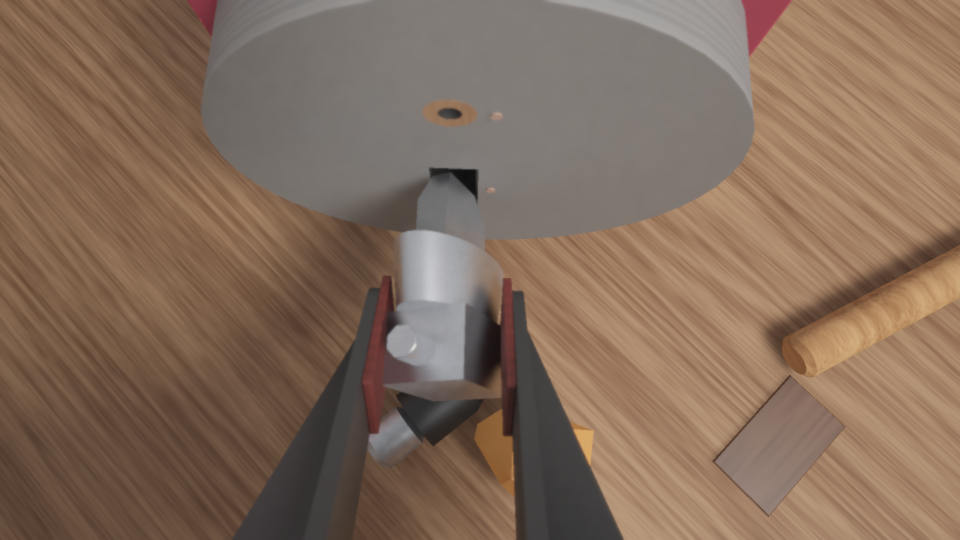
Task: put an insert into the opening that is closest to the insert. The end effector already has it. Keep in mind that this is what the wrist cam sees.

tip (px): [454, 186]
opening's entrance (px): [455, 188]
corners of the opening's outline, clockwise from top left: [431, 168], [476, 170], [475, 205], [436, 204]
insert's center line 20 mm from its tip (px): [451, 272]
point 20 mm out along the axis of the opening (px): [451, 274]
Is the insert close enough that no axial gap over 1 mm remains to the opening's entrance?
yes
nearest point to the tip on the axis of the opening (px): [454, 191]
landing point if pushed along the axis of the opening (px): [454, 182]
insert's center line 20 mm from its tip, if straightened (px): [450, 275]
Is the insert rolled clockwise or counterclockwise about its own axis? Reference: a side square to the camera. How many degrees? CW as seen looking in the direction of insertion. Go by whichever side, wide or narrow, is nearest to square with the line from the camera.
counterclockwise, 28 degrees
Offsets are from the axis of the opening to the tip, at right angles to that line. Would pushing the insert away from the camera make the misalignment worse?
No
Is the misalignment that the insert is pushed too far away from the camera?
No
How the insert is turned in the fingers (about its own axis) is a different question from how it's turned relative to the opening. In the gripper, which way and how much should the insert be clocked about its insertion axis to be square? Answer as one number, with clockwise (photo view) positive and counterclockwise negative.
25°
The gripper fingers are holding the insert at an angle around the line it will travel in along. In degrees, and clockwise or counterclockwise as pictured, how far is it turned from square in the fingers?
25 degrees, counterclockwise
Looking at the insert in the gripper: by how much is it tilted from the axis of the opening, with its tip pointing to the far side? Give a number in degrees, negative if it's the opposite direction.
6
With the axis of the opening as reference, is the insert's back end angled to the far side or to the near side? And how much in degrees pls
near side, 6 degrees
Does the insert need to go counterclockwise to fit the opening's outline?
No
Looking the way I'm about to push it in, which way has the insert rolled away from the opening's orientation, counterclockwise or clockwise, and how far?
Counterclockwise, 25°.
